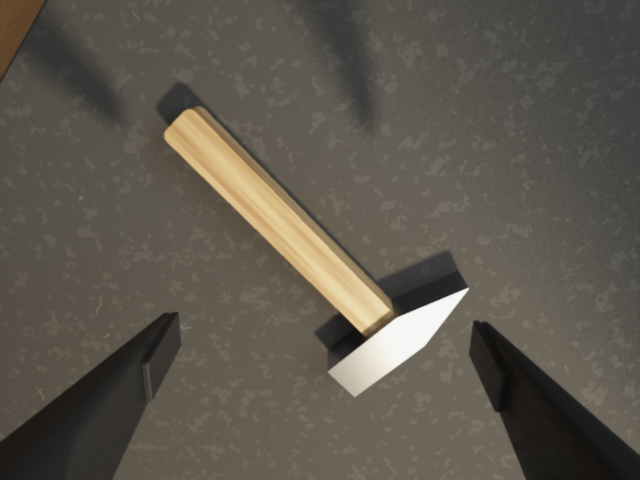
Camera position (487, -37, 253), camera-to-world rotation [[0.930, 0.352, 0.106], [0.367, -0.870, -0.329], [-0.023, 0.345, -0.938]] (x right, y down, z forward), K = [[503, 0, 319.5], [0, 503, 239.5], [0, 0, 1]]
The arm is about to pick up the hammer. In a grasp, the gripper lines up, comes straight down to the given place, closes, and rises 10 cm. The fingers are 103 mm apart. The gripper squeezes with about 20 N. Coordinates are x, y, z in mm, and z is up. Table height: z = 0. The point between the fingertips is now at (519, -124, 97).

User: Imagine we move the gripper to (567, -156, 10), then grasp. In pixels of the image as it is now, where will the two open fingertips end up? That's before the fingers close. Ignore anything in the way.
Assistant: (292, 323) and (480, 328)

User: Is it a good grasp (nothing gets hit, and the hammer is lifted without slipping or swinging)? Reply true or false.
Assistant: true

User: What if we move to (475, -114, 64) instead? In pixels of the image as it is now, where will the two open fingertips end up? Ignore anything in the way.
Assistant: (105, 230) and (361, 237)

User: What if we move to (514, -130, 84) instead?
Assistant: (171, 318) and (440, 326)

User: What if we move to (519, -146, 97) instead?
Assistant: (164, 376) and (442, 385)

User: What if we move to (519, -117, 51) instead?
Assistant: (214, 262) and (449, 268)

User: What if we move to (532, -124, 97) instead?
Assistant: (214, 340) and (503, 349)

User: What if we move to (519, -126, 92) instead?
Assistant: (180, 326) and (462, 335)

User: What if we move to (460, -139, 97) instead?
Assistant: (7, 307) and (297, 315)
